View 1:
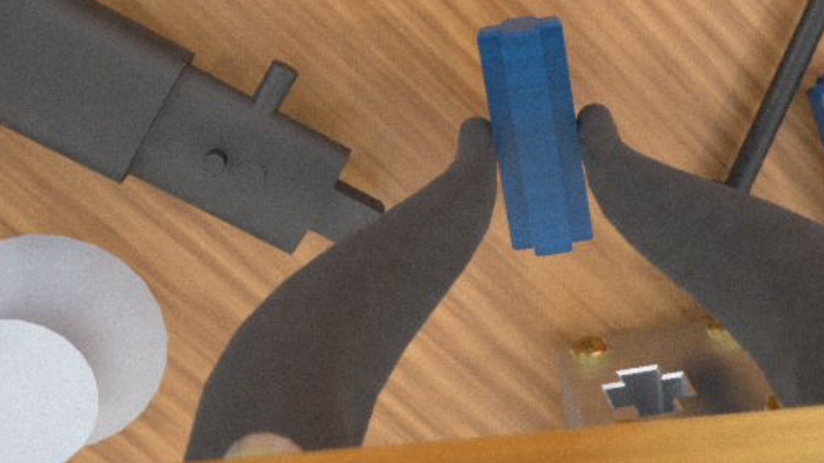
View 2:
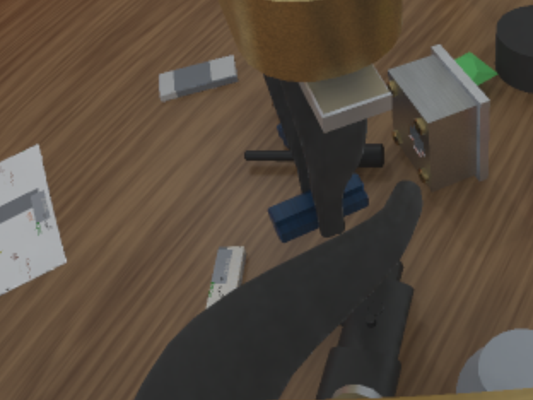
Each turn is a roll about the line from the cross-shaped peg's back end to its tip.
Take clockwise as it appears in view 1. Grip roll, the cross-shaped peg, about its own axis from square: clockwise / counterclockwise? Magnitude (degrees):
0°
